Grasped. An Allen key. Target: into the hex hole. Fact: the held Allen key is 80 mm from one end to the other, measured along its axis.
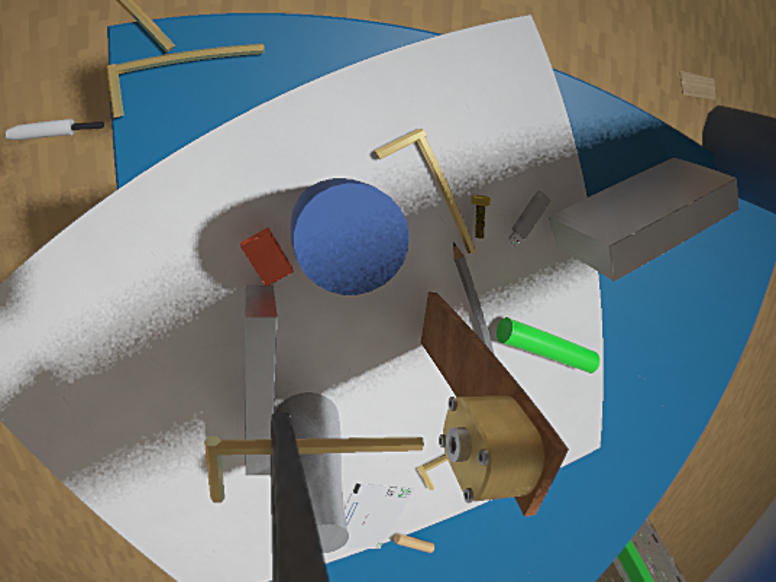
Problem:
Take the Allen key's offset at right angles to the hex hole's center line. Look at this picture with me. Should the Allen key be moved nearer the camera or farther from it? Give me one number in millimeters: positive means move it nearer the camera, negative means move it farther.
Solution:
-4 mm
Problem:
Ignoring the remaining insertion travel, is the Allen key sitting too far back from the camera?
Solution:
No.
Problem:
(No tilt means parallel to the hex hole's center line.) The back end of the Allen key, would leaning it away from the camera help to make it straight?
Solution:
Yes
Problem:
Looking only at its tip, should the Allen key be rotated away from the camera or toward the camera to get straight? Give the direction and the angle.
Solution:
Toward the camera, 2°
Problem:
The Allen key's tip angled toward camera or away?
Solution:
away
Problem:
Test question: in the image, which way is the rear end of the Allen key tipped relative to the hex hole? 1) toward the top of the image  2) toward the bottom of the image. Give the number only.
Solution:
1
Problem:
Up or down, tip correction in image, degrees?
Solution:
Up 2°
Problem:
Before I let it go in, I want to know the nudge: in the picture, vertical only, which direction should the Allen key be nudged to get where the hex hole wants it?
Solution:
Down
